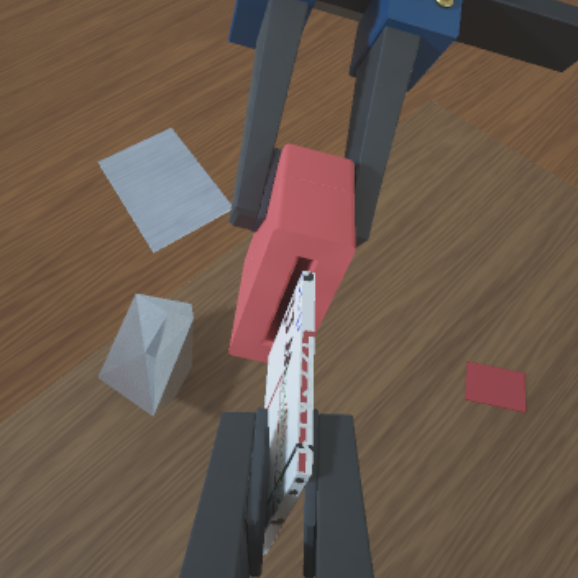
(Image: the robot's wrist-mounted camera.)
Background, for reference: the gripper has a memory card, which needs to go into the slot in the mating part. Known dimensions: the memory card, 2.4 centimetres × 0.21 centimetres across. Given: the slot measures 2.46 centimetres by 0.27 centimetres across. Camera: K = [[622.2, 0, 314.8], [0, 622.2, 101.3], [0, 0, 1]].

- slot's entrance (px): [287, 304]
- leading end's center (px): [290, 315]
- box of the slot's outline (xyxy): [264, 259, 313, 345]
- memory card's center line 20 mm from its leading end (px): [284, 428]
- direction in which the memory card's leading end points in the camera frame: [0.01, -0.55, 0.84]
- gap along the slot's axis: 5 mm
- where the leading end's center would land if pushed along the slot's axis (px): [292, 293]
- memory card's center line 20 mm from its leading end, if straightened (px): [281, 427]

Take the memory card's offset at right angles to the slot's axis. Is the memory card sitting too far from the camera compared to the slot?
No

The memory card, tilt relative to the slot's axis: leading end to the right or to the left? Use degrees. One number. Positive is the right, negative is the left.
-1

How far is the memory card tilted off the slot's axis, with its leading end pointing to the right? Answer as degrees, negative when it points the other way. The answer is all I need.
-1

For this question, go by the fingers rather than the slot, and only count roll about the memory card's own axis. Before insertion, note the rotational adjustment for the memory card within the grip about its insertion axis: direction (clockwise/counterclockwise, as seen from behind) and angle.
Counterclockwise, 15°

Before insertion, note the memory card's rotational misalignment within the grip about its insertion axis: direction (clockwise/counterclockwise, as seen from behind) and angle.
Clockwise, 15°

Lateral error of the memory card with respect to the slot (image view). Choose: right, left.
Right

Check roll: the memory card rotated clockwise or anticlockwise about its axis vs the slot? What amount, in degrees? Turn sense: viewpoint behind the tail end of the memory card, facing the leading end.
anticlockwise, 1°
